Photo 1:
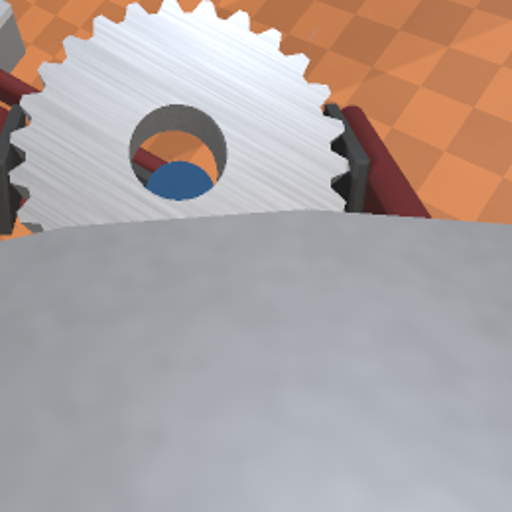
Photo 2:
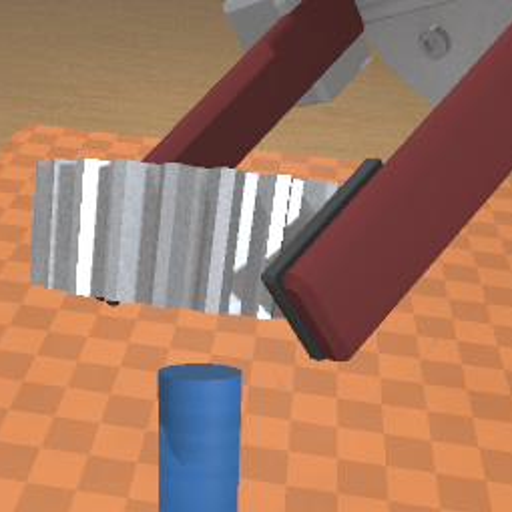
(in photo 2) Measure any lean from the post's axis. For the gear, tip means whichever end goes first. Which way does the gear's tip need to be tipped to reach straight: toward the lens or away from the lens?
Away from the lens, by 2°.

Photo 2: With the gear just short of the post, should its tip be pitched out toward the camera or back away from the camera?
Back away from the camera

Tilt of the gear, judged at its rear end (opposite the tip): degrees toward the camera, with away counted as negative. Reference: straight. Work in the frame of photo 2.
-2°

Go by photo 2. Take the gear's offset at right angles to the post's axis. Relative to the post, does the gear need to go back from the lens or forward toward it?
Back from the lens, 1.5 mm.

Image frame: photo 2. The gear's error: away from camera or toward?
Toward the camera.

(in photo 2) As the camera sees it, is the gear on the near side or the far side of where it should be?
the near side

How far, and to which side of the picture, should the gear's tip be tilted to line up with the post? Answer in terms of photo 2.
6° to the right
